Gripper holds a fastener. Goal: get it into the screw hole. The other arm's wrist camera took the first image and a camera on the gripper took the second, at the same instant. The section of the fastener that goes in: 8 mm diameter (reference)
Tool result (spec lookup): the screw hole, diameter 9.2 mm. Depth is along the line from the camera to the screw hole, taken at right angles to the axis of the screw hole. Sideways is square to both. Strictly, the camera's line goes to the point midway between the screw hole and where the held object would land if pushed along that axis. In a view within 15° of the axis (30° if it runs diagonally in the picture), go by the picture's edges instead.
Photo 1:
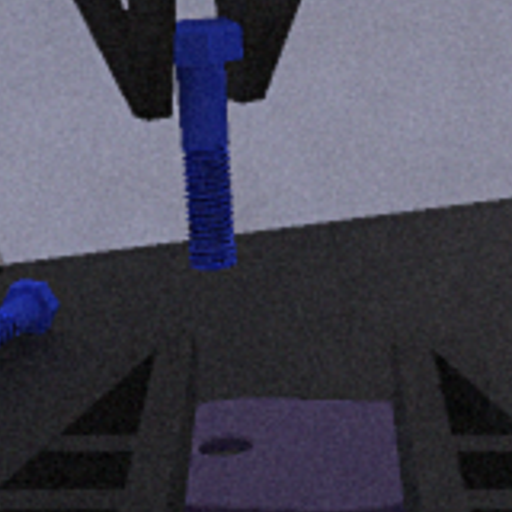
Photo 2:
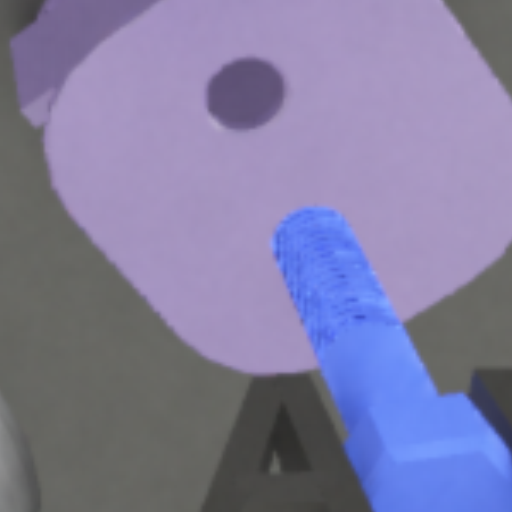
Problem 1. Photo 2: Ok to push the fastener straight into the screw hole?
Yes. It's lined up and straight, so slide it straight in.
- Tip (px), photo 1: (213, 264)
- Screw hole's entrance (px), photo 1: (224, 444)
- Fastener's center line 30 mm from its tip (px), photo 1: (201, 83)
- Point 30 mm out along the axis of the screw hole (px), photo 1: (212, 272)
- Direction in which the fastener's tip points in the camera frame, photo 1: [0.05, 0.97, 0.23]
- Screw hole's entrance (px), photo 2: (246, 97)
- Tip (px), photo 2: (310, 238)
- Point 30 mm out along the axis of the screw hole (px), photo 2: (307, 228)
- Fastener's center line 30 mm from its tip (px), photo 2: (401, 432)
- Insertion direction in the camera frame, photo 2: [-0.04, -0.46, 0.89]
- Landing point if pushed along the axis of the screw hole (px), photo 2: (246, 100)
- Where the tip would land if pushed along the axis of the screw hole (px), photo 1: (225, 445)
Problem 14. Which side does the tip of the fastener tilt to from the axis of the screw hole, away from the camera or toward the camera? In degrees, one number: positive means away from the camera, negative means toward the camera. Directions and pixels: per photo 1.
0
